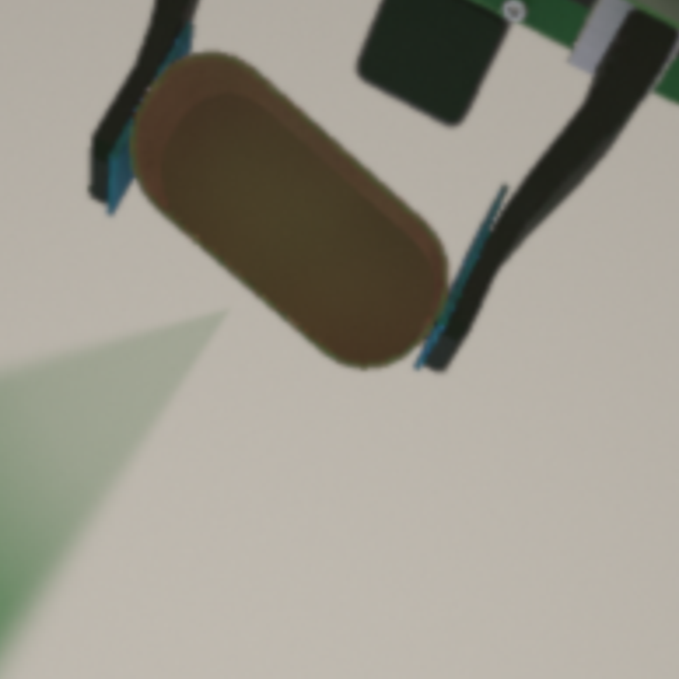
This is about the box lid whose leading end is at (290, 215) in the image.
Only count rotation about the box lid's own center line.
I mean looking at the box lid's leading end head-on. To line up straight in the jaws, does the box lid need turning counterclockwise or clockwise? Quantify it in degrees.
13° counterclockwise
